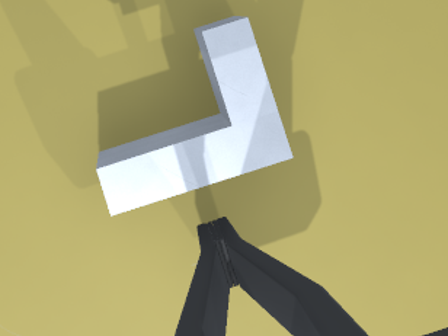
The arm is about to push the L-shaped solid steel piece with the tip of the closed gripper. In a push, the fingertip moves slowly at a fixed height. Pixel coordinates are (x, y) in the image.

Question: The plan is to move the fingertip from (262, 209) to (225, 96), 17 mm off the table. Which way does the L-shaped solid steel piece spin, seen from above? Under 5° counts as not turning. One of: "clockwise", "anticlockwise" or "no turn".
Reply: anticlockwise
